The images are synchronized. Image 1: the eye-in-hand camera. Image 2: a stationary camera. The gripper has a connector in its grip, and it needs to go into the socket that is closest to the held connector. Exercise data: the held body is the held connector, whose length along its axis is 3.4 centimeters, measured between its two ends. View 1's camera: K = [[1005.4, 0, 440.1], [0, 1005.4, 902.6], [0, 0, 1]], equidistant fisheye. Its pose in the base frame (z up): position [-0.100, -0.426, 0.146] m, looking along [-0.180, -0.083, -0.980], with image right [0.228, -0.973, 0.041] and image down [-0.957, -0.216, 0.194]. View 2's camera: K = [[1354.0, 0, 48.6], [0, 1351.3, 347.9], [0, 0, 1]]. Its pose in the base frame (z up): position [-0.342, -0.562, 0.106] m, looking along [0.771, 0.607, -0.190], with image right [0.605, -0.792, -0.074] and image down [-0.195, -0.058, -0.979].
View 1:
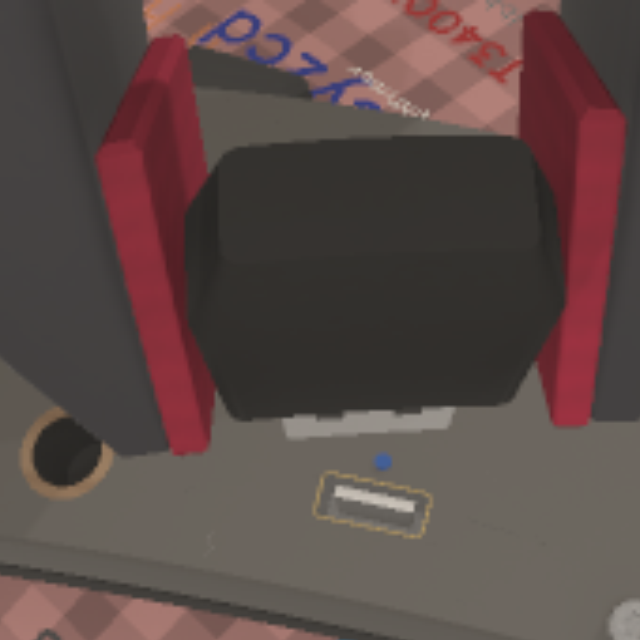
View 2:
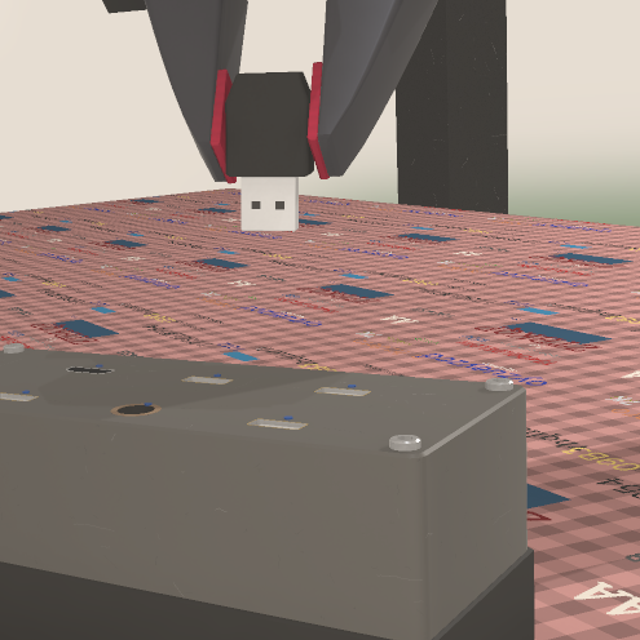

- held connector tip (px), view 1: [365, 405]
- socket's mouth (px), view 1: [372, 504]
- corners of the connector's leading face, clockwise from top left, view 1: [283, 384], [444, 374], [448, 429], [286, 440]
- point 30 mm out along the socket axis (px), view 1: [364, 439]
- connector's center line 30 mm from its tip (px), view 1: [375, 231]
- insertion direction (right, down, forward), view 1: [-0.04, -0.19, 0.98]
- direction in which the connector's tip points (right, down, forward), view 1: [-0.09, -0.20, 0.98]
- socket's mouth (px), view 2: [277, 424]
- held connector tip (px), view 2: [269, 229]
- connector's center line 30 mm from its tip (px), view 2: [269, 91]
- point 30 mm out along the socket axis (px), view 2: [271, 294]
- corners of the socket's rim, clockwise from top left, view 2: [247, 424], [258, 419], [307, 424], [297, 429]
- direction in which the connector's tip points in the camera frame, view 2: [0.04, 0.98, 0.22]
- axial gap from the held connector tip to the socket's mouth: 44.7 mm
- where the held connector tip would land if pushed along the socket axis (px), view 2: [278, 425]
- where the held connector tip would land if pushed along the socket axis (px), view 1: [377, 515]
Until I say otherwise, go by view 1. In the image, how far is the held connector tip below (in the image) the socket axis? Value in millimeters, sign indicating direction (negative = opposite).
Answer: 1.3
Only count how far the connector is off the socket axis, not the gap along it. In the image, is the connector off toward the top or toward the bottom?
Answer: Bottom
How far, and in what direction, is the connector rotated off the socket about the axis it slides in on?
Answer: 17 degrees counterclockwise
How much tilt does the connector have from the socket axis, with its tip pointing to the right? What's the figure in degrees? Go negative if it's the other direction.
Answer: -3
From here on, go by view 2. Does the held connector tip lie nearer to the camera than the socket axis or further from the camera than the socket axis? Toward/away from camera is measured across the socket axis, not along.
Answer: nearer
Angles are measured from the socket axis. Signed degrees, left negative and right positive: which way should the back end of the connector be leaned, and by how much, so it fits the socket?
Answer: -2°
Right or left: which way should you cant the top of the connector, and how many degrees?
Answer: Left, 2 degrees
